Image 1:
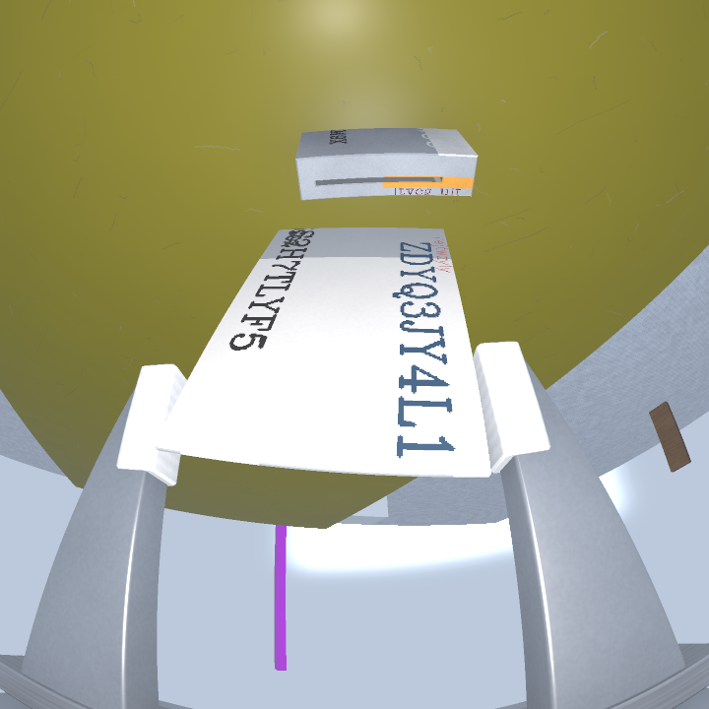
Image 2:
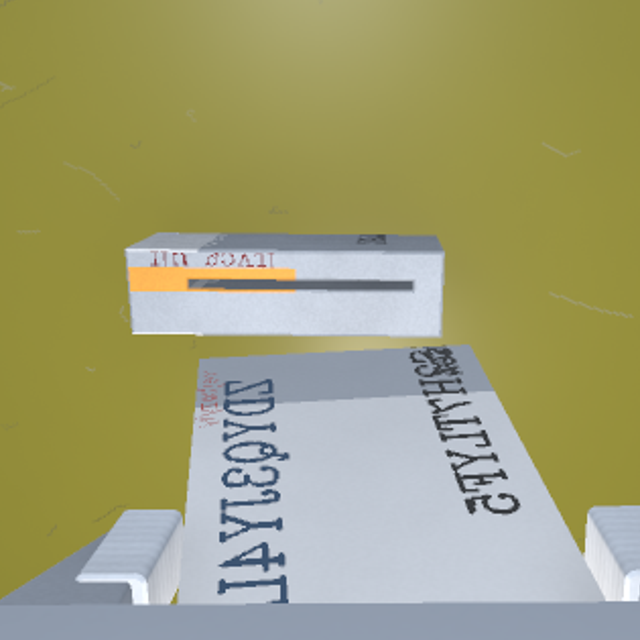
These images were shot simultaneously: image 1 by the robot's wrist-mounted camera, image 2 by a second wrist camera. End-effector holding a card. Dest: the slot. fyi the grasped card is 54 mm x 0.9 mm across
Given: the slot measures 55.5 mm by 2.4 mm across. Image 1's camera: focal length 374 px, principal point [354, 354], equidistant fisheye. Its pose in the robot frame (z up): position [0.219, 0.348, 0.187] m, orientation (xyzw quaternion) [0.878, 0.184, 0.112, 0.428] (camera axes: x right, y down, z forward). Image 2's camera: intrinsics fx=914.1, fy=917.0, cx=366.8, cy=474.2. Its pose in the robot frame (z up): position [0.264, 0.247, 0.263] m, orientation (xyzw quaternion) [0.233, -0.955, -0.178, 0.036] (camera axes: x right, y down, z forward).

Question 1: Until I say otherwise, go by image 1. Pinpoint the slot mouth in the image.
[380, 180]
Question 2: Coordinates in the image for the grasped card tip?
[359, 228]
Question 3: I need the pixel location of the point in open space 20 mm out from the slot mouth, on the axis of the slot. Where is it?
[384, 202]
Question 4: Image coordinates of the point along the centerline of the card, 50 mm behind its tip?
[338, 320]
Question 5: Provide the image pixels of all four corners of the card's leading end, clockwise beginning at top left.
[283, 229], [439, 228], [439, 231], [283, 231]
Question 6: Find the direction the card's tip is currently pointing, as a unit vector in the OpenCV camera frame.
[0.10, -0.67, 0.74]
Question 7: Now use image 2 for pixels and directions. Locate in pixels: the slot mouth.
[300, 285]
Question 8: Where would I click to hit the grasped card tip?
[336, 353]
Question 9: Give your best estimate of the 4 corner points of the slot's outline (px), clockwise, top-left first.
[187, 279], [413, 281], [412, 291], [188, 288]
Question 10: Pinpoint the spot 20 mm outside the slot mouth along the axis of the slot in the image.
[292, 299]
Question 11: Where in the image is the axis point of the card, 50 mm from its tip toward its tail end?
[365, 485]
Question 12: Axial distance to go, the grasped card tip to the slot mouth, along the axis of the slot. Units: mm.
47.2 mm
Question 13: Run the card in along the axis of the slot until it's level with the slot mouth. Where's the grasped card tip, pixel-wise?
[345, 308]
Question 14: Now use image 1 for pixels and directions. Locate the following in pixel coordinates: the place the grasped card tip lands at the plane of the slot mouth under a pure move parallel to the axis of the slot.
[354, 169]
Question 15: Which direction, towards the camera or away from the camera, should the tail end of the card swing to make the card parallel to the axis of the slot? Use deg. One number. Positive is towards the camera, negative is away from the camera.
-11
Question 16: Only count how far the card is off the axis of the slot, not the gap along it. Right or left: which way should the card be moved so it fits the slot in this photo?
right
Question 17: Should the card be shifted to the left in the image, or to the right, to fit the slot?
It should be shifted to the right.
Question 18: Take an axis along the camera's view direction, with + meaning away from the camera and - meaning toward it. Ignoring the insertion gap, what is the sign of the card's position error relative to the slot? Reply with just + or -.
-
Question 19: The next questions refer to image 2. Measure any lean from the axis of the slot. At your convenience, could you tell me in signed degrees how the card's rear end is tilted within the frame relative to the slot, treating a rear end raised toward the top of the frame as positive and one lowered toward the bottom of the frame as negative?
-10°
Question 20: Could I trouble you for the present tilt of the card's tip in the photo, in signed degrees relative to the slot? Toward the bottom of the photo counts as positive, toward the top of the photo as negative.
-10°
